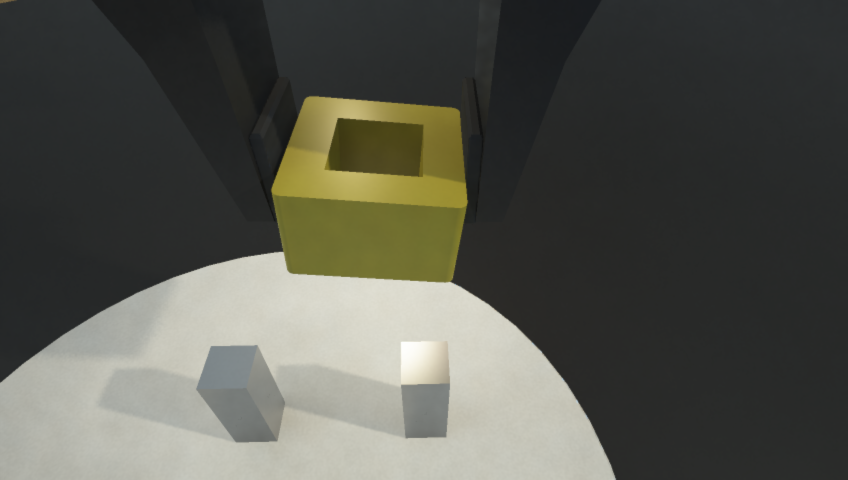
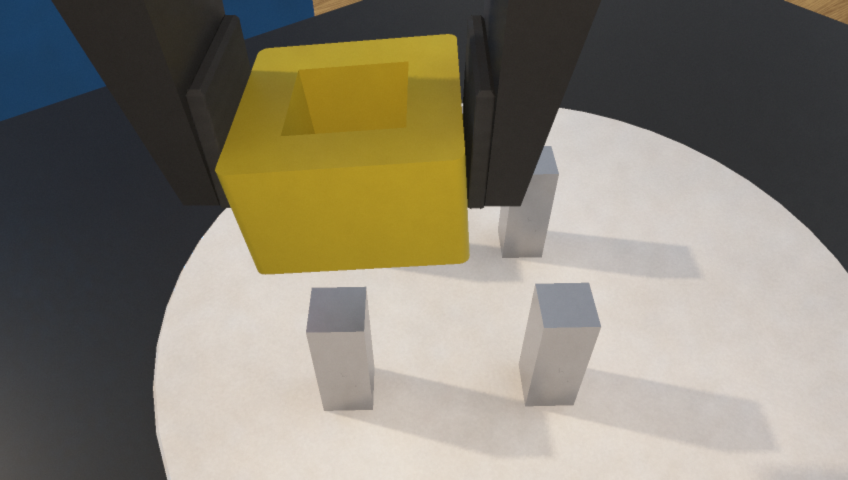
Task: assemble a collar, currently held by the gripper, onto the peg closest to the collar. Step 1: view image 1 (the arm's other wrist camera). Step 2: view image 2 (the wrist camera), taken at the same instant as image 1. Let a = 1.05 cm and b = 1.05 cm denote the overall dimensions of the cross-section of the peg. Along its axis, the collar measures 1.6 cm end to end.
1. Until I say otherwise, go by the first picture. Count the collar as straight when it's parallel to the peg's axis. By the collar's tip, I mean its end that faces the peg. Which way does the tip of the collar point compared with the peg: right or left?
Left
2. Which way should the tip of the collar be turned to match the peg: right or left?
Right
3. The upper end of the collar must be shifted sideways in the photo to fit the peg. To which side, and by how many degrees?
Left, 5.0°
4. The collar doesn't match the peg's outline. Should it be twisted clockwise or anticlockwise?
anticlockwise
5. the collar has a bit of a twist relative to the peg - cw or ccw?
cw
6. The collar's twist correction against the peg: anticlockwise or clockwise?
The twist correction is anticlockwise.
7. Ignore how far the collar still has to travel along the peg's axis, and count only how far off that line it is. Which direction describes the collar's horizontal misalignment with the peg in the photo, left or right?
Left
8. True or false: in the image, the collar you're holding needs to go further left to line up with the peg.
False
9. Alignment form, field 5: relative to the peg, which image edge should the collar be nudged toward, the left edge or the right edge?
Right edge
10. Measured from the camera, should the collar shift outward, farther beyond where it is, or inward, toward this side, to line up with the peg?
Inward
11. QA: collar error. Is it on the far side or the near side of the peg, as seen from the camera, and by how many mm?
Far side, 8 mm
